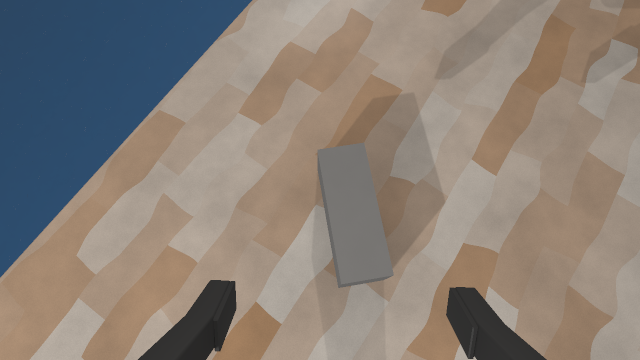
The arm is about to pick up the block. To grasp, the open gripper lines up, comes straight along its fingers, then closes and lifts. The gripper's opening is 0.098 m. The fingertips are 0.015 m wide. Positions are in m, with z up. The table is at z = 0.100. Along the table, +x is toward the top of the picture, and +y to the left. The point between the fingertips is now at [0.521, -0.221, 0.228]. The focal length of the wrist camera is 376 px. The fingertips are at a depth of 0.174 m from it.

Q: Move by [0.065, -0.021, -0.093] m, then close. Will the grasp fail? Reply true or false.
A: false
